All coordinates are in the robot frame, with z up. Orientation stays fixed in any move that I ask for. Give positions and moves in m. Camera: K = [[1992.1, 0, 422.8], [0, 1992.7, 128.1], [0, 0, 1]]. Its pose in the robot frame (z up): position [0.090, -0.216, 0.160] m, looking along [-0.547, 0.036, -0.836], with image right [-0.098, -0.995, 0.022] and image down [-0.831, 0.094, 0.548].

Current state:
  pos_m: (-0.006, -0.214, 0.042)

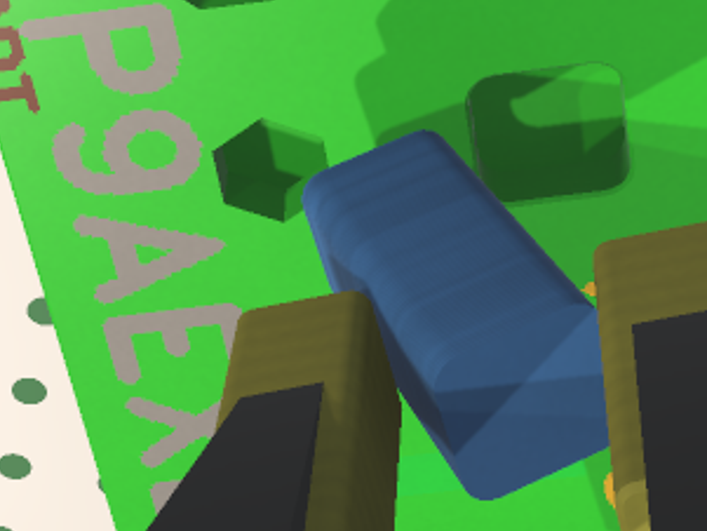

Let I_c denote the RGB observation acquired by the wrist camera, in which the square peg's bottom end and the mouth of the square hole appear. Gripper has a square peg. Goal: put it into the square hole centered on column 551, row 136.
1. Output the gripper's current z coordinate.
0.042
